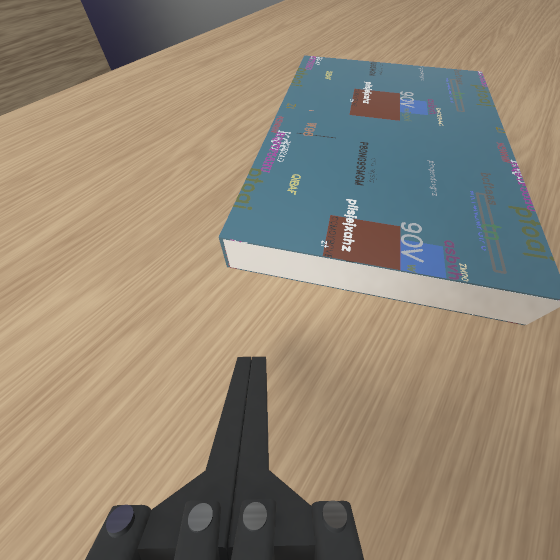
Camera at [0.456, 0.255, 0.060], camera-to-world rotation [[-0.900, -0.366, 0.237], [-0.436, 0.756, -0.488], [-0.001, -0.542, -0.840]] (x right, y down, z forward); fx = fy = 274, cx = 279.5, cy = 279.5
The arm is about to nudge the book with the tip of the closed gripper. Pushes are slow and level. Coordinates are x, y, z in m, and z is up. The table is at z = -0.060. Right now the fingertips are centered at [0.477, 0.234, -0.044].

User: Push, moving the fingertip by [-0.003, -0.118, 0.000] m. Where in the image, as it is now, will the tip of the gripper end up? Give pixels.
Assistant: [355, 184]

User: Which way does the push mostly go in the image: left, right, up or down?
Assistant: up

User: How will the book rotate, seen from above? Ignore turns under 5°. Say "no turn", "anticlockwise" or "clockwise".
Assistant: no turn

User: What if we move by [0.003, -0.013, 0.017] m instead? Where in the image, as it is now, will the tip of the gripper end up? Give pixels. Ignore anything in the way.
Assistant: [259, 318]

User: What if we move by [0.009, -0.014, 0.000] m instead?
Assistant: [249, 327]

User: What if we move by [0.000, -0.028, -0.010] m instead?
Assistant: [283, 318]
